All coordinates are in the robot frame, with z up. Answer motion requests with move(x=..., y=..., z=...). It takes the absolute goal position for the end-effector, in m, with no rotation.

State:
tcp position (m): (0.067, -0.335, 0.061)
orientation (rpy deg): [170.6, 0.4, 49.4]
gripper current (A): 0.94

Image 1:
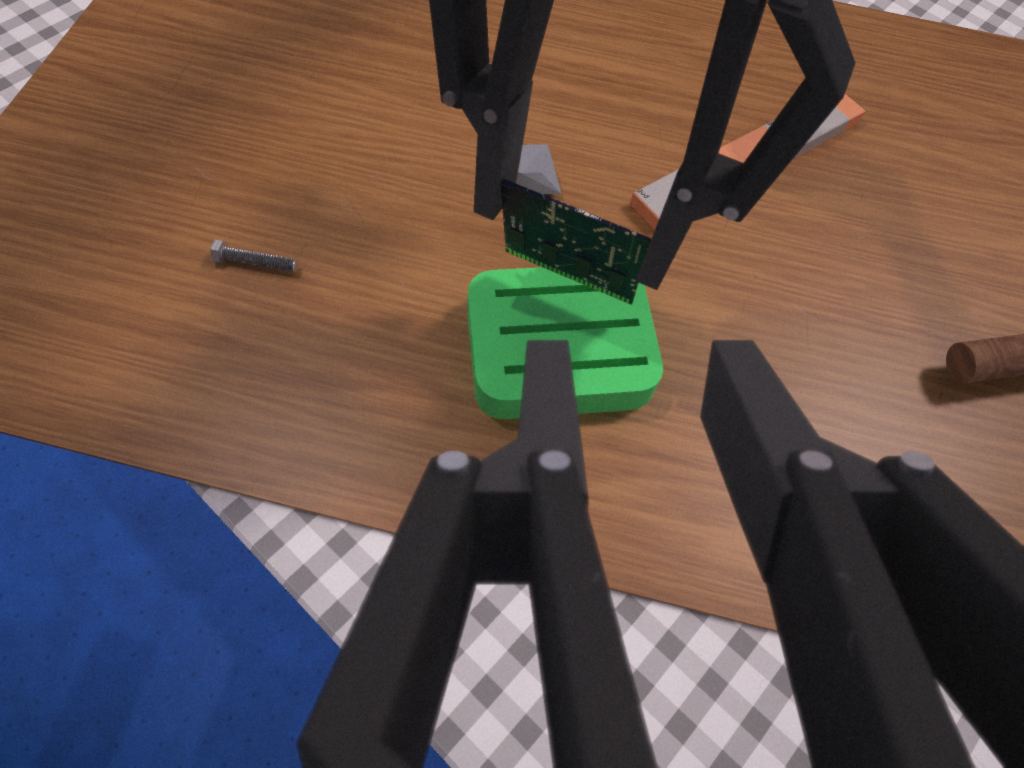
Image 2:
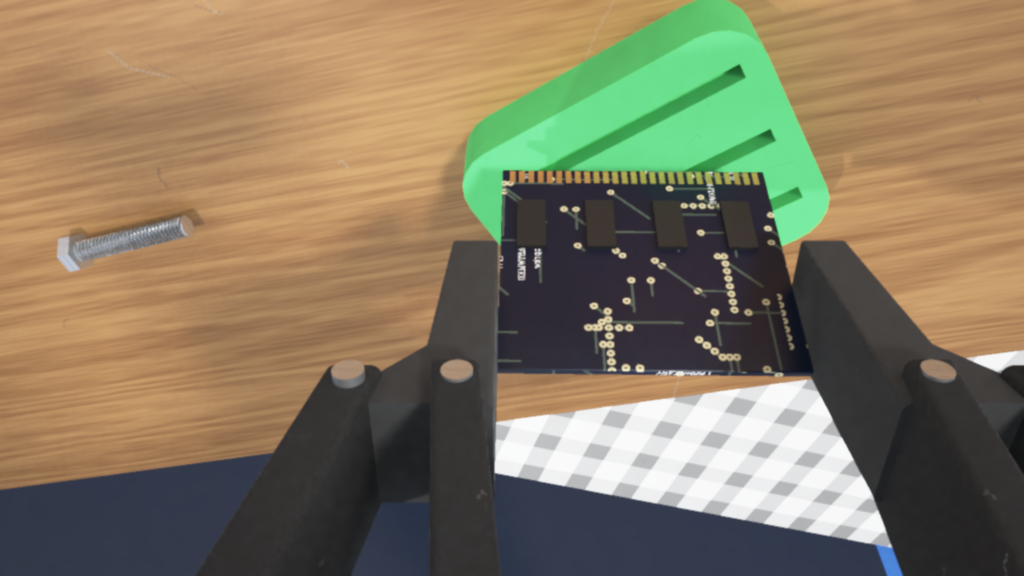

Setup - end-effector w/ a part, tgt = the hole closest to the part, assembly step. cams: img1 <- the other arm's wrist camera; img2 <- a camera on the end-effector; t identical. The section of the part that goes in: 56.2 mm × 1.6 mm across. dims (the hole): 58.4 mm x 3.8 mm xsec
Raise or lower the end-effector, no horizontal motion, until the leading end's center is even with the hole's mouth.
move(x=0.067, y=-0.335, z=0.048)
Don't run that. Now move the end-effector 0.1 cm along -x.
move(x=0.066, y=-0.335, z=0.061)
